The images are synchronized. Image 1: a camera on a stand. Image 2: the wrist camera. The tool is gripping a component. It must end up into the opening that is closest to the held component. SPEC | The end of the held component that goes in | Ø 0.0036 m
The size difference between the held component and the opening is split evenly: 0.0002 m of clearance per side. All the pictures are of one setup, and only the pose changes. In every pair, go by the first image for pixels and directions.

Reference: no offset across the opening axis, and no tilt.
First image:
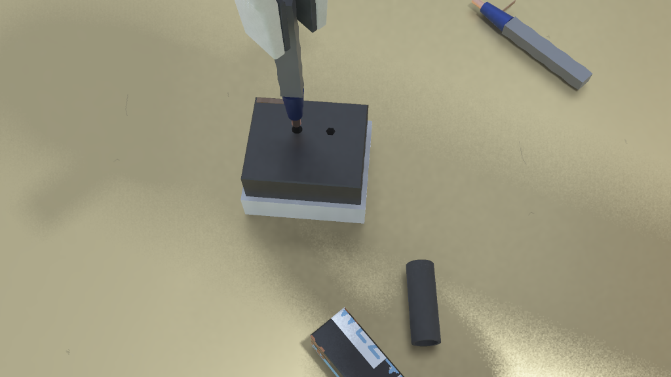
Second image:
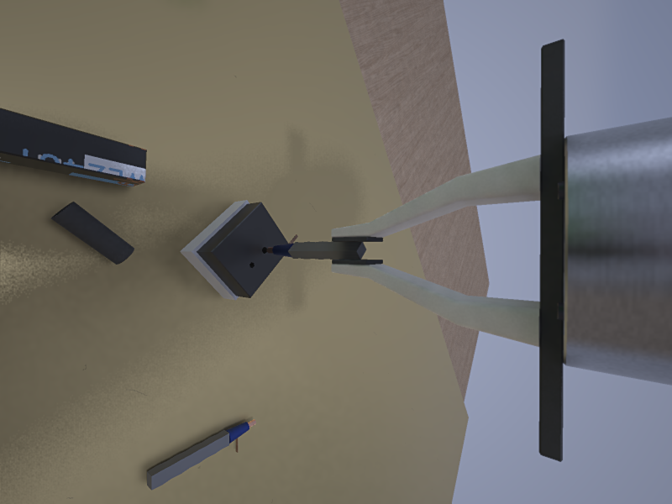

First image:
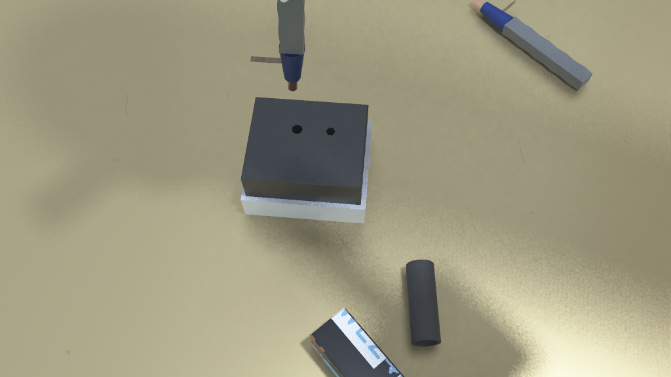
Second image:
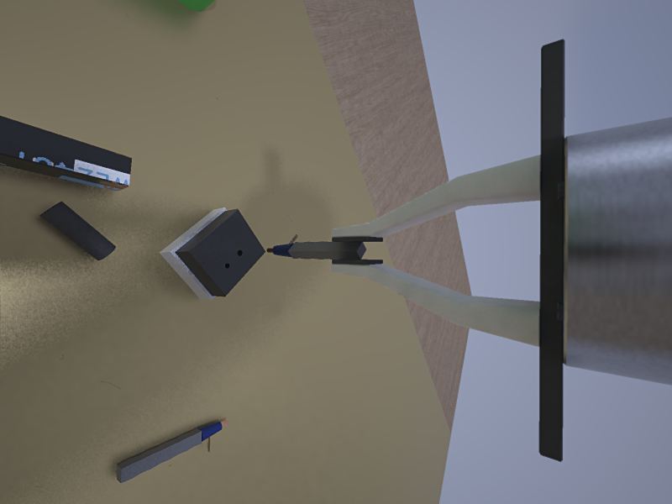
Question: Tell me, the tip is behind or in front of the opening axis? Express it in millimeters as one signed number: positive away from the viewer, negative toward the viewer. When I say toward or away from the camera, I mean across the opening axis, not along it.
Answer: -1.2

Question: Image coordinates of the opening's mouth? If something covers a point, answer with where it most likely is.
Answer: (297, 129)

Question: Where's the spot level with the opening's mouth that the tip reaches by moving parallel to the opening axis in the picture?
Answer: (298, 131)

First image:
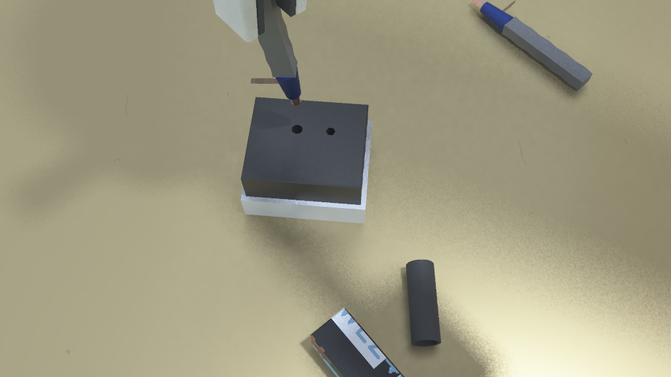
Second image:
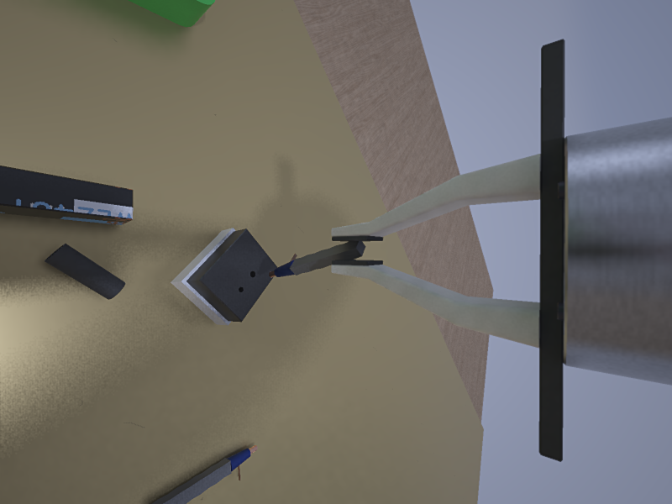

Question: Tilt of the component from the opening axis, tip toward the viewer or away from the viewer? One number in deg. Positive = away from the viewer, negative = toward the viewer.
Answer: 4.6

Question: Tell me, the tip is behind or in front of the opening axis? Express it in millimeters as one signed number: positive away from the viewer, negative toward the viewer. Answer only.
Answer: 1.0

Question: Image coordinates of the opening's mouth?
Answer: (297, 129)

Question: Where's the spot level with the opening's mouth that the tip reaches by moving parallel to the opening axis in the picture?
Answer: (299, 126)
